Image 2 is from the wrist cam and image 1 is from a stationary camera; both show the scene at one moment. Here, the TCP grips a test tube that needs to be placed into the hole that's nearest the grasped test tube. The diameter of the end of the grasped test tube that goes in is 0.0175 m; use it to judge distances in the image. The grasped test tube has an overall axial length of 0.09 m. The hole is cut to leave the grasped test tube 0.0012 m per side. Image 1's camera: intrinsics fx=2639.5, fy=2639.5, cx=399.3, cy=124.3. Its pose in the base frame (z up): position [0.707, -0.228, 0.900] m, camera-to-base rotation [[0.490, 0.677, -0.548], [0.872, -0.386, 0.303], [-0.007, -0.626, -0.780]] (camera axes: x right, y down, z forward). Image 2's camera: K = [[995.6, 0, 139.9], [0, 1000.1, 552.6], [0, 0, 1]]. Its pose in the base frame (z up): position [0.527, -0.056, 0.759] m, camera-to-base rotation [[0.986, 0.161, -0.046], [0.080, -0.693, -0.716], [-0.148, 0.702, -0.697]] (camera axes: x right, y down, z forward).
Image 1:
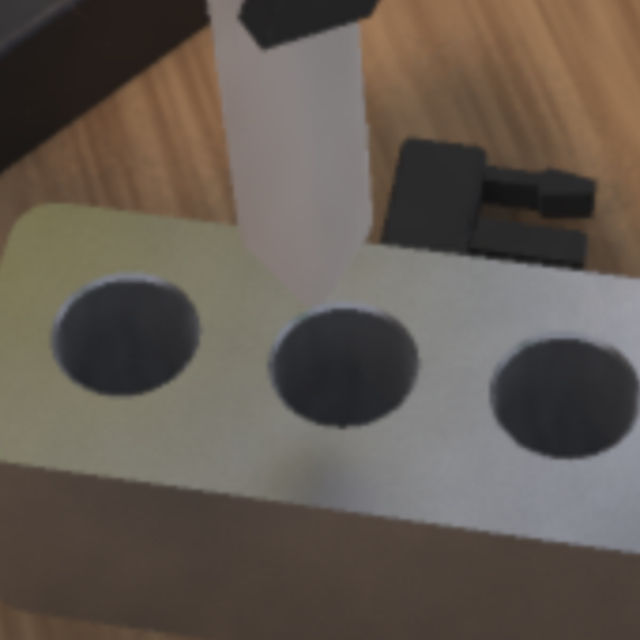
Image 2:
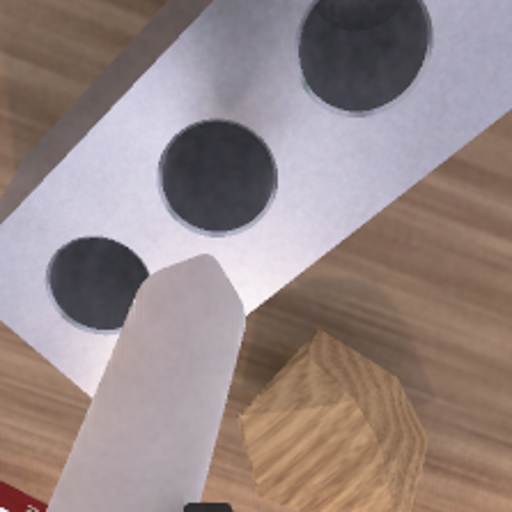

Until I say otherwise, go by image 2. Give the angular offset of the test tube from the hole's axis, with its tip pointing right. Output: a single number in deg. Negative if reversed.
+4
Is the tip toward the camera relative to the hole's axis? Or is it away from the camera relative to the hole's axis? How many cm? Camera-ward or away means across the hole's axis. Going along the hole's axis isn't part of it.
Away, 0.45 cm
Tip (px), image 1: (313, 293)
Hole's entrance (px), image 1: (343, 363)
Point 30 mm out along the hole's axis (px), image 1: (338, 237)
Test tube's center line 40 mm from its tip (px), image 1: (292, 91)
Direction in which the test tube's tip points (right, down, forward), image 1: [0.04, 0.67, 0.74]
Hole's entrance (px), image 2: (216, 180)
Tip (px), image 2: (205, 265)
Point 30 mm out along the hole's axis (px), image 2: (198, 266)
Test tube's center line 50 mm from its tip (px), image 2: (142, 457)
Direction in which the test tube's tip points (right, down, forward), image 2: [0.21, -0.69, 0.69]
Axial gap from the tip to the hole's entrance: 2.14 cm
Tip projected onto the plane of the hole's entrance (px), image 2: (218, 205)
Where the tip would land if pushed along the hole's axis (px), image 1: (318, 381)
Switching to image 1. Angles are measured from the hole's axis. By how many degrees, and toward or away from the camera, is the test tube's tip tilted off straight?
3 degrees, toward the camera.
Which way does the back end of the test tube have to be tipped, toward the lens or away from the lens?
Toward the lens
